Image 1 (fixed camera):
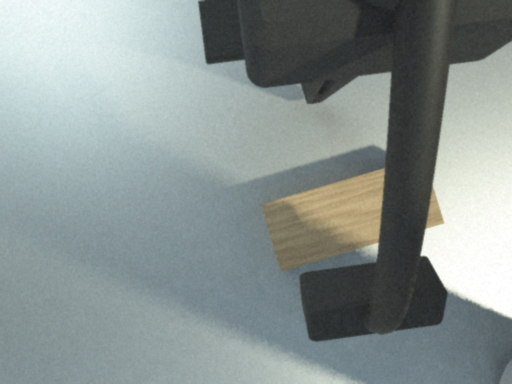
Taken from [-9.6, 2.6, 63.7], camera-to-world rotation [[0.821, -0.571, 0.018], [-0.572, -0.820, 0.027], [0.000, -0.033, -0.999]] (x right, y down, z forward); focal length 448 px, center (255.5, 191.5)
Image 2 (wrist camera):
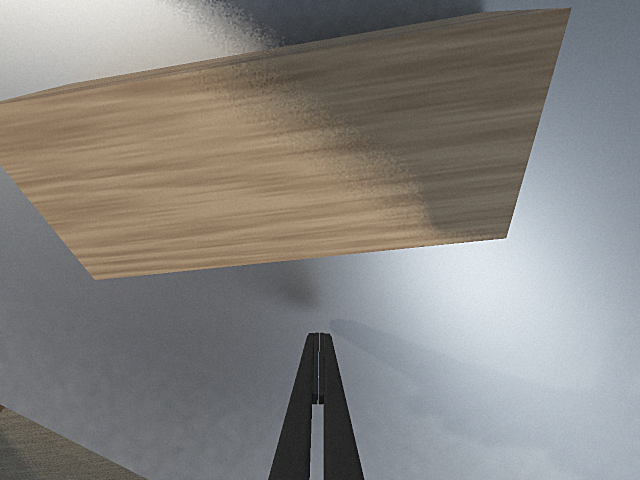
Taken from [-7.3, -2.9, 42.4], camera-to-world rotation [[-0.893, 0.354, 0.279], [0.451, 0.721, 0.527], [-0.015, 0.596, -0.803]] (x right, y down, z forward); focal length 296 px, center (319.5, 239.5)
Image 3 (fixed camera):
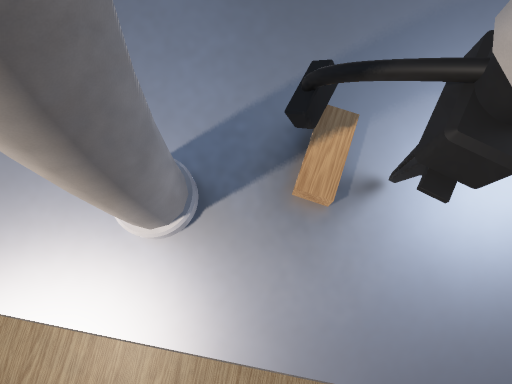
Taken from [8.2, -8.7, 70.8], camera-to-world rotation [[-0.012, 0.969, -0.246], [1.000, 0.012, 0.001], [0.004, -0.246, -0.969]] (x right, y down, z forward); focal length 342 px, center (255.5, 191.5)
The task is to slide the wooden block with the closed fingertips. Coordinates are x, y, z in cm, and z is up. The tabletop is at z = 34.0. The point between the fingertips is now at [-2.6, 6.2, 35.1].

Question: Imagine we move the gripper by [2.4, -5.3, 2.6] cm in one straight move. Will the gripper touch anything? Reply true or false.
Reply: false

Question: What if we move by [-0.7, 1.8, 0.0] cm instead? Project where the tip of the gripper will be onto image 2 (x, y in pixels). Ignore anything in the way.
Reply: [352, 357]
